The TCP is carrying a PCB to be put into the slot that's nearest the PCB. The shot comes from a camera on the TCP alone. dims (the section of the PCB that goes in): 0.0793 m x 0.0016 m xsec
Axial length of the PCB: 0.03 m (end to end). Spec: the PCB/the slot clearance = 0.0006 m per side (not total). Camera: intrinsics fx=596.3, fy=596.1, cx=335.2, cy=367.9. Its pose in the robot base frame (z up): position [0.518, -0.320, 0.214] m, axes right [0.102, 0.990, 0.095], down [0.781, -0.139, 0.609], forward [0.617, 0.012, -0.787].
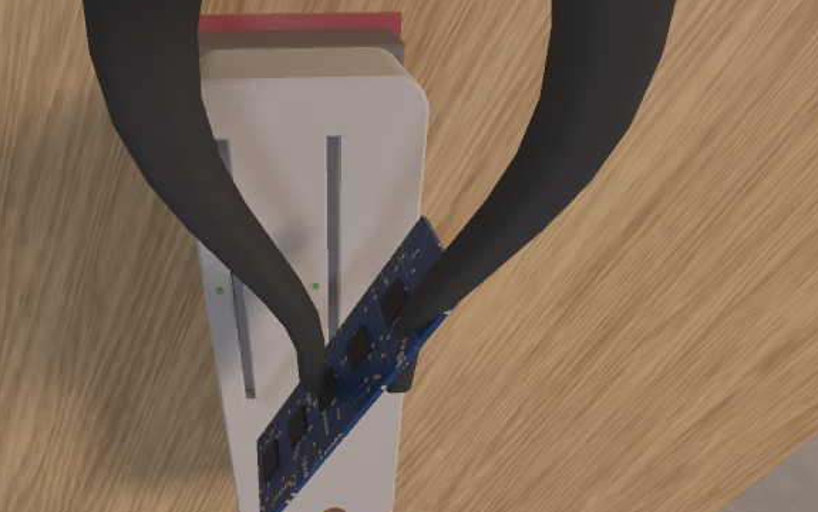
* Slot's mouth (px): (333, 285)
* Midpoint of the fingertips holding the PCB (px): (355, 385)
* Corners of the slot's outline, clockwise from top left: (326, 140), (338, 139), (337, 393), (329, 393)
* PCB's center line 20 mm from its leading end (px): (342, 396)
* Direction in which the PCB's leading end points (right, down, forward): [-0.13, -0.64, 0.75]
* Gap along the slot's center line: 21.9 mm
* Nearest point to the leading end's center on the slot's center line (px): (341, 328)

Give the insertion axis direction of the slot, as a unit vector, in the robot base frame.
[0.00, 0.00, -1.00]

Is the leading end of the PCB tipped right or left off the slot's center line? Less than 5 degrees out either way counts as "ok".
ok

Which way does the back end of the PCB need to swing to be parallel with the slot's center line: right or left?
Left

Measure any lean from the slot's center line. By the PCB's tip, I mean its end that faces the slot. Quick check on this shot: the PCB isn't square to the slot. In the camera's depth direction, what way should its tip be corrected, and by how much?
Away from the camera, 3°

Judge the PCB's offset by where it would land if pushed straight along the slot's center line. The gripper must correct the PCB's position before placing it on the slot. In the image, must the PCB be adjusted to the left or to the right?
To the right

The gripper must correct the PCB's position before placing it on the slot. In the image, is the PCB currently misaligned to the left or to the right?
To the left

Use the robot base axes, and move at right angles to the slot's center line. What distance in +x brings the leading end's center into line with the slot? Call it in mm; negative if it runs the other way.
-4.0

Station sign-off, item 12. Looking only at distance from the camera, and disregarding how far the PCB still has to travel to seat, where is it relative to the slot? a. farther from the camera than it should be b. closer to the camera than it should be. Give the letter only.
a

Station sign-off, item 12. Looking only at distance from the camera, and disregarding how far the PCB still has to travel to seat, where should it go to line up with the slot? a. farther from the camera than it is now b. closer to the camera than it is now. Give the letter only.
b

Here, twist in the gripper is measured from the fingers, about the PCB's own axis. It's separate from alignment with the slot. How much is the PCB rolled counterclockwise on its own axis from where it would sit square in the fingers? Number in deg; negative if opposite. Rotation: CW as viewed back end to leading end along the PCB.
-32

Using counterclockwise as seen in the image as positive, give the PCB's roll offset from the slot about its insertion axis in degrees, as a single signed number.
-32

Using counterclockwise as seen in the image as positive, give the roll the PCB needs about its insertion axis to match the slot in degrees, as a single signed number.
32

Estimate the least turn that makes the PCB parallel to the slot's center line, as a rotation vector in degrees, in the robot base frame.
[2, -3, 0]
